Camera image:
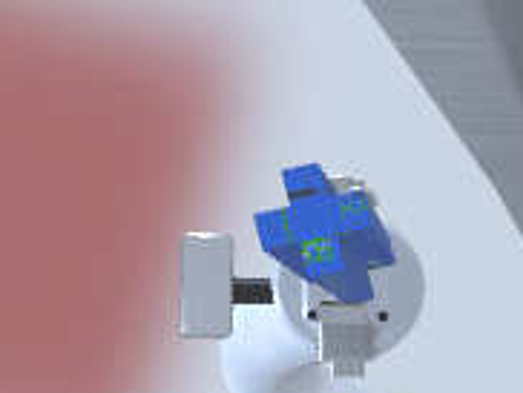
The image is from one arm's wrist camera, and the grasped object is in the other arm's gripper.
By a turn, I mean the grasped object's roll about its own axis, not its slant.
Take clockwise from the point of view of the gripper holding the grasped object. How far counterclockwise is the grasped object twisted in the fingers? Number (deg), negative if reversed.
-14.2
